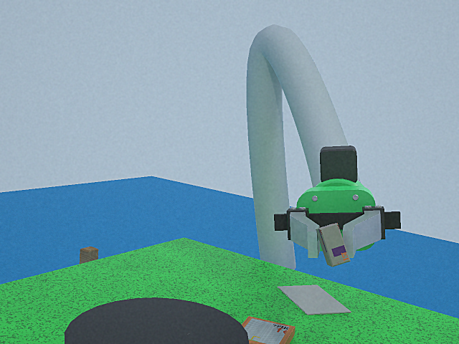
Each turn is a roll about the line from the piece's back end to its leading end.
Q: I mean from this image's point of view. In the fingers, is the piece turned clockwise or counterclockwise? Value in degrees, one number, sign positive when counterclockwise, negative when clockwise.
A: 17
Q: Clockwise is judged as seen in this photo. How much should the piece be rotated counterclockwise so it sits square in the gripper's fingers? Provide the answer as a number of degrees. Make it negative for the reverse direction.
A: -17
